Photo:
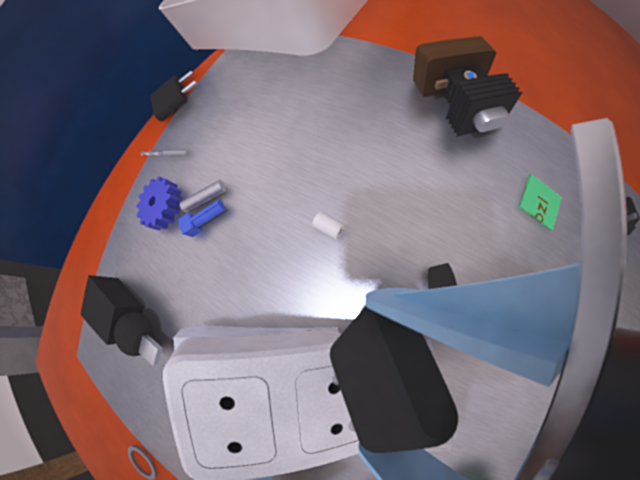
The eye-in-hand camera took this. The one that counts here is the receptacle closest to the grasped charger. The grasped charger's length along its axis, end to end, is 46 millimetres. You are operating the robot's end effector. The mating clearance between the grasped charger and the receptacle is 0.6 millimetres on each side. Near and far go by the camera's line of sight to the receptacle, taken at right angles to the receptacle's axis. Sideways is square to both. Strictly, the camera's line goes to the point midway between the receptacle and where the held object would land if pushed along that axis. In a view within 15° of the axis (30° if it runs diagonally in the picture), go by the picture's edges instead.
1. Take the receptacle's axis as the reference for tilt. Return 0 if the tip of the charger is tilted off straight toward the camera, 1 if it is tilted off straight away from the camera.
1
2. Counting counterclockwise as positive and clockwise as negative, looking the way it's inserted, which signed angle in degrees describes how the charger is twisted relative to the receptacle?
3°
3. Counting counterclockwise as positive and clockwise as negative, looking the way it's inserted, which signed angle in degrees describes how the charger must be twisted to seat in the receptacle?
-3°
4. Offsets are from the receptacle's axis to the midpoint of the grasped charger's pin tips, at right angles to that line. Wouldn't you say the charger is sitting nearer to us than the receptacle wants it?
Yes
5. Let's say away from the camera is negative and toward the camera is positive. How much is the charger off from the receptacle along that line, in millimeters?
+2.9 mm
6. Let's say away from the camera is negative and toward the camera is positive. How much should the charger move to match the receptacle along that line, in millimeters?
-2.9 mm
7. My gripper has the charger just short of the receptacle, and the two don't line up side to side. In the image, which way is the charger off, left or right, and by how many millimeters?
Right, 4.2 mm
